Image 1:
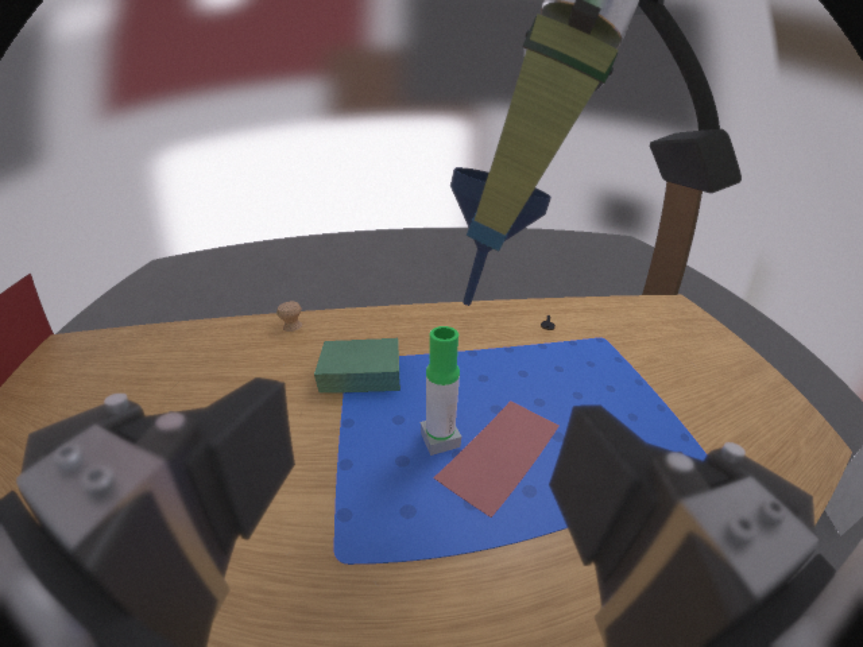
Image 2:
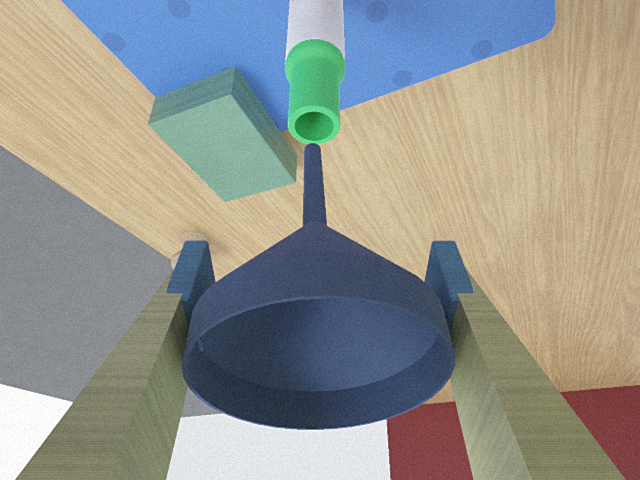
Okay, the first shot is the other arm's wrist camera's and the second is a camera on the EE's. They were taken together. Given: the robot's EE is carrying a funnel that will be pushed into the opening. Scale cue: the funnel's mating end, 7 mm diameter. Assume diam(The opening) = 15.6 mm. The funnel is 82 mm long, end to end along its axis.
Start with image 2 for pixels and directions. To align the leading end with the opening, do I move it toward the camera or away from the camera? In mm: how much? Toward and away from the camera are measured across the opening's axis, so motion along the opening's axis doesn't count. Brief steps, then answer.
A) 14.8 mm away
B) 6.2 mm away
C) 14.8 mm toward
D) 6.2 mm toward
Image 2: leading end at (312, 149), opening at (314, 126)
Image 1: leading end at (466, 303), opening at (444, 333)
Let g be the gap along the axis, d the offset away from image 2's camera, and s the offset to the right in image 2
s ≈ -0.4 mm
In image 2 it looks 7.6 mm out along the axis: 0.69 g + 0.72 d = 7.6
In image 1 it looks 14.3 mm across the axis (right is positive): -0.96 d - 0.27 s = 14.3
Solving: g = 26.4 mm, d = -14.8 mm
Answer: A
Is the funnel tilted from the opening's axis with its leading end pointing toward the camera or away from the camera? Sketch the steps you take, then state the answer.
Leading end at (312, 149)
50 mm back along its center line: (315, 261)
If it were straight, that would be at (309, 283)
The difference has a component of 18.3 px toward the camera
At about 1.75 px/mm, that's 18.3 / 1.75 = 10.5 mm
Its tail end leans asin(10.5 / 50) = 12° that way, so its leading end points away from the camera
Answer: away
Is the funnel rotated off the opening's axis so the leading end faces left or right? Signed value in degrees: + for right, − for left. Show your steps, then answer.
Leading end at (312, 149)
50 mm back along its center line: (315, 261)
If it were straight, that would be at (309, 283)
The difference has a component of 5.4 px right
At about 3.72 px/mm, that's 5.4 / 3.72 = 1.5 mm
Its tail end leans asin(1.5 / 50) = 2° that way, so its leading end points left
Answer: -2
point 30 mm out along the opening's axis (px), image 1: (445, 295)
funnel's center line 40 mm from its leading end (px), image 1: (483, 248)
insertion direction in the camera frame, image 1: [-0.01, 0.86, 0.51]
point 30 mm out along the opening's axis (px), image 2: (313, 186)
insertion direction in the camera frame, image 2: [0.01, -0.85, 0.53]
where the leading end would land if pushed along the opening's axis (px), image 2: (313, 96)
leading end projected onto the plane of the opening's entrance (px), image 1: (464, 336)
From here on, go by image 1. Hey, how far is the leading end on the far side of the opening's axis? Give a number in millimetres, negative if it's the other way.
-3.0
